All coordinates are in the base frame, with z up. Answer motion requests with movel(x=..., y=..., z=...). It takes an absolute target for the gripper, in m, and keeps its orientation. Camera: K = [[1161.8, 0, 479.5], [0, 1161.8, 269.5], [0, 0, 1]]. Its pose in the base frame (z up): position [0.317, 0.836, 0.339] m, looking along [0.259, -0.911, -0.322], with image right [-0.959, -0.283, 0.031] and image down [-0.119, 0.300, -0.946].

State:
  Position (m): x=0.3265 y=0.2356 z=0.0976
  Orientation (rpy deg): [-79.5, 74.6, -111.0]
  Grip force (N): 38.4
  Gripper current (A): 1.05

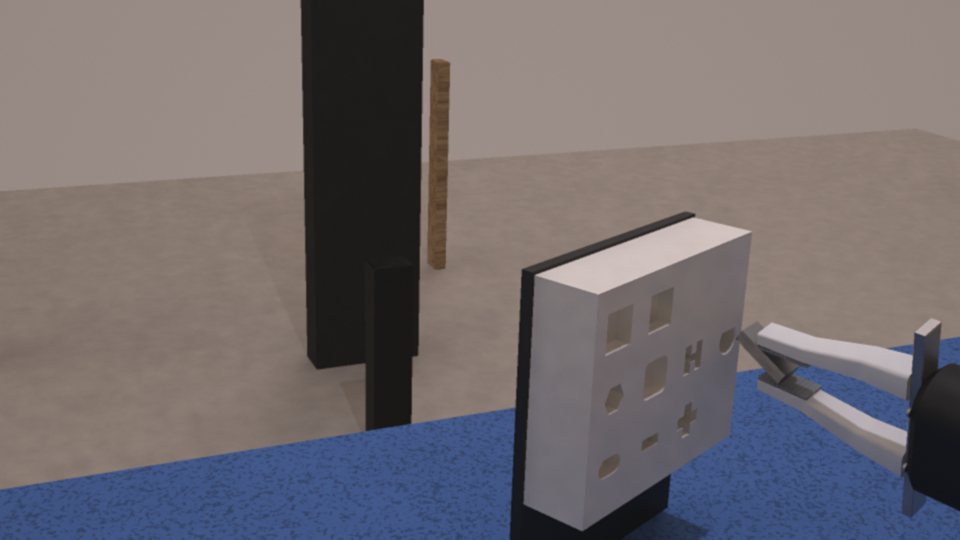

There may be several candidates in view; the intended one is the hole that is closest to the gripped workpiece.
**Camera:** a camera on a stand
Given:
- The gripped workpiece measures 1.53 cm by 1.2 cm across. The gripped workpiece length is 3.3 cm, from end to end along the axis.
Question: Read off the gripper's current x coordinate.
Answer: 0.3265
